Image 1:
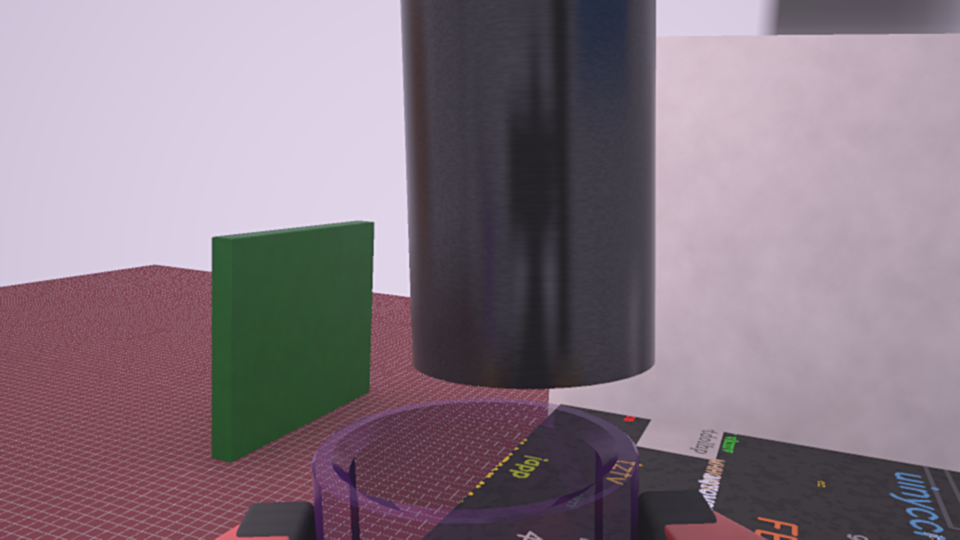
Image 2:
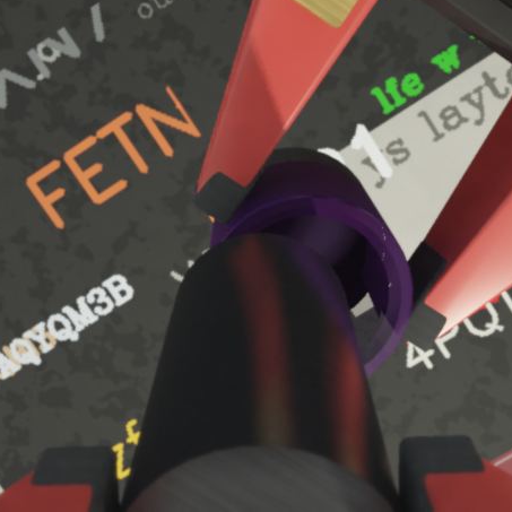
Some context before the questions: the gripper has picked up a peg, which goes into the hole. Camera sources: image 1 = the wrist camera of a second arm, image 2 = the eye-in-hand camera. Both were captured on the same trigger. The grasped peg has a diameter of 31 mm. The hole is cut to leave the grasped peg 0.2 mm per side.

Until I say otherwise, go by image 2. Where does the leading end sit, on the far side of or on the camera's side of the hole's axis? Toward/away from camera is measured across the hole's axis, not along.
Camera's side
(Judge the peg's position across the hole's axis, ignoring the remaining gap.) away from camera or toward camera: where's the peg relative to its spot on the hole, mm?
toward camera, 1.3 mm
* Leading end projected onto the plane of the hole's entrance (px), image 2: [260, 298]
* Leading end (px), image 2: [260, 316]
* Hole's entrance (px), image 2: [308, 298]
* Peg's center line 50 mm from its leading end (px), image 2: [260, 467]
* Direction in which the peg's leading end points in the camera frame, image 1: [0.02, 0.99, 0.11]
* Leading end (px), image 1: [532, 357]
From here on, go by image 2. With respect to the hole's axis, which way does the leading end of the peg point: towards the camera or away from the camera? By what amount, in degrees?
Towards, 1°
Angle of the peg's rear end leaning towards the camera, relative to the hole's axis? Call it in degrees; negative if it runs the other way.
-1
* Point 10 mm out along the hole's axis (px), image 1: [473, 368]
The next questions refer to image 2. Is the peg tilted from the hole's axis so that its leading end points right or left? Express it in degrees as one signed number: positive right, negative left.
+1
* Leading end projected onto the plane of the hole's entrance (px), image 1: [533, 430]
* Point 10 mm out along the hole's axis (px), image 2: [312, 316]
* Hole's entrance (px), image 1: [475, 446]
